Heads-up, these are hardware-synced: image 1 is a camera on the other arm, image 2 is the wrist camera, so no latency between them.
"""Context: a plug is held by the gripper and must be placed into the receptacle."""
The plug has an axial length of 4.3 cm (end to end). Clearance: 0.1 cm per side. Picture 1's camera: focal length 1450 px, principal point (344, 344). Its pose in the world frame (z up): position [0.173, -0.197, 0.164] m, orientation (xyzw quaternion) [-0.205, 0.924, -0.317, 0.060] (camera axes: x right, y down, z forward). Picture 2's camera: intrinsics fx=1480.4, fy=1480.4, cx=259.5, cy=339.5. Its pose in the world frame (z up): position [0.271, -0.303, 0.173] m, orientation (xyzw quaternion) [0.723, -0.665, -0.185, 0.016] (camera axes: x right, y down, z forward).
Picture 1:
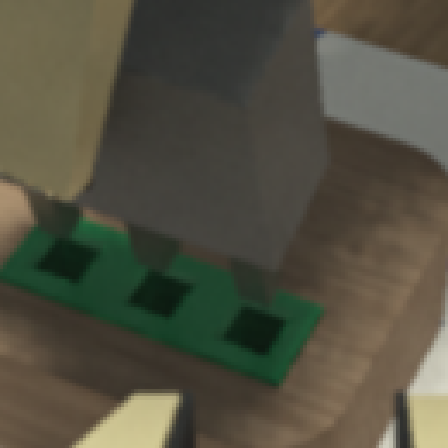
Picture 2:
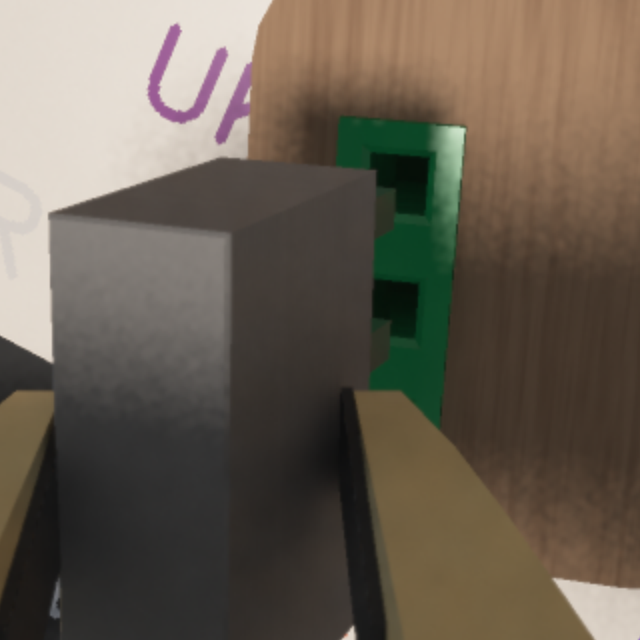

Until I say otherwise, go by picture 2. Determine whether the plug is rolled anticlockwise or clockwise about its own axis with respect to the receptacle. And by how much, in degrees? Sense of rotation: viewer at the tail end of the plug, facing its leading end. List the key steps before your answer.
Across its leading end, its midline runs from (366, 478) to (376, 186)
Matched to the receptacle, that would run from (361, 477) to (381, 187)
So it's rolled about 2° anticlockwise
So: anticlockwise, 2 degrees
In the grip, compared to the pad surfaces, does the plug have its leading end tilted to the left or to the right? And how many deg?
right, 25 degrees
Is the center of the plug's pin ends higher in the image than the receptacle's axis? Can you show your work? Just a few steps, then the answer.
Leading end at (371, 336), receptacle at (387, 310)
Gap along the axis ≈ 6.6 mm
Pushed straight in, it lands at (383, 318)
Its miss has a component of 8.3 px toward the bottom of the picture
Scale that way ≈ 10.17 px/mm
Offset = 8.3 / 10.17 = 0.8 mm
So: no
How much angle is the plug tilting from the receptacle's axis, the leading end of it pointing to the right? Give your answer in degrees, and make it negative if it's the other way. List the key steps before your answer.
Leading end at (371, 336)
30 mm back along its center line: (225, 439)
If it were straight, that would be at (298, 448)
The difference has a component of 74.2 px to the left
At about 13.41 px/mm, that's 74.2 / 13.41 = 5.5 mm
Its tail end leans asin(5.5 / 30) = 11° that way, so its leading end points to the right
So: 11
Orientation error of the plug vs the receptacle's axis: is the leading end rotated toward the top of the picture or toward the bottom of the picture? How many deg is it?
0 degrees
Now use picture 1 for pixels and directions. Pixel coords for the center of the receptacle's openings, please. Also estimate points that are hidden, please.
(159, 289)
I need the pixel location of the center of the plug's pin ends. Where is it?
(159, 255)
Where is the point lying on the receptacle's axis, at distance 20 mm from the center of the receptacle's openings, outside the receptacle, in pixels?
(142, 163)
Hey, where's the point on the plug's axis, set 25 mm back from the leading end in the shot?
(115, 115)
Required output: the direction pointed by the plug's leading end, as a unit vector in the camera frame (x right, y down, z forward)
[0.05, 0.47, 0.88]
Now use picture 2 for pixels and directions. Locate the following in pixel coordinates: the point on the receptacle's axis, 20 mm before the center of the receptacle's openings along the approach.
(347, 371)
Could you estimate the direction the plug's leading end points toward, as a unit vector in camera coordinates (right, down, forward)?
[0.42, -0.25, 0.87]
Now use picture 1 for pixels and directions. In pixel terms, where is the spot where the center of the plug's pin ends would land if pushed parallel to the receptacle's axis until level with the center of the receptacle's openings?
(164, 294)
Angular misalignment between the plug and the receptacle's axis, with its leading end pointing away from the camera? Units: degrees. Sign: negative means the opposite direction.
9
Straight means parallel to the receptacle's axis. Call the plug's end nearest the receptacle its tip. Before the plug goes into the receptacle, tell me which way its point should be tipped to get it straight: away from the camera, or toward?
Toward
